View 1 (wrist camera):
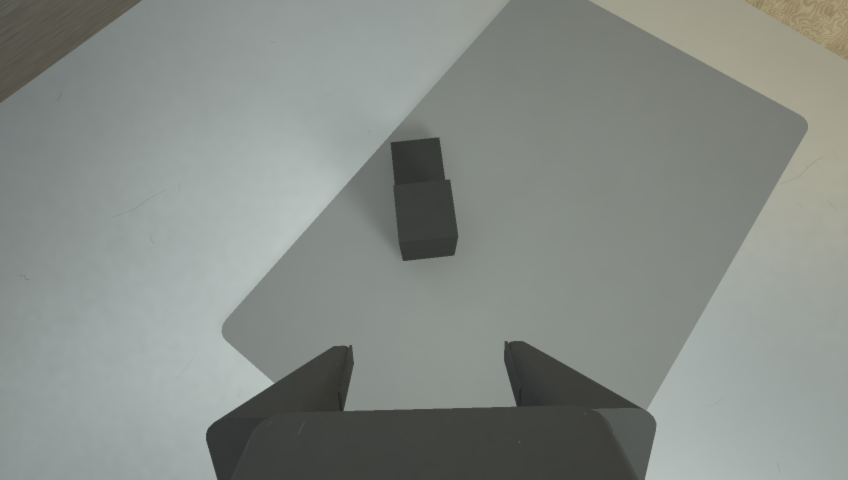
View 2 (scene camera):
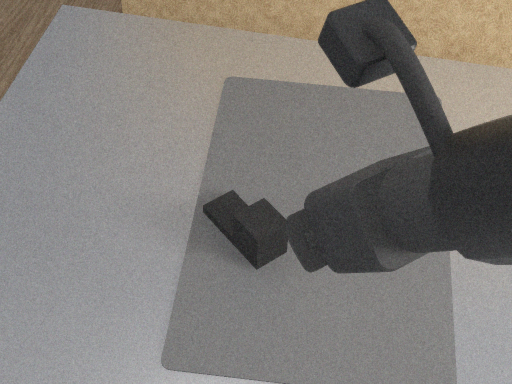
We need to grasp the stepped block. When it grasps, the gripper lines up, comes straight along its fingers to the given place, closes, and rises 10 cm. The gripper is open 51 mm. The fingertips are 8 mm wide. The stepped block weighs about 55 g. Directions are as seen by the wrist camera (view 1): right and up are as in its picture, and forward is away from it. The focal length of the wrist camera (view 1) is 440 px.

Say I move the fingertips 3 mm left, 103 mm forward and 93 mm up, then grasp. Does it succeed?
No

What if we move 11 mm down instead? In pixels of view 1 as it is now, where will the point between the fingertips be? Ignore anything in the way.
(428, 383)

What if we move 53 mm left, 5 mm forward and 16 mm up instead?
(275, 303)
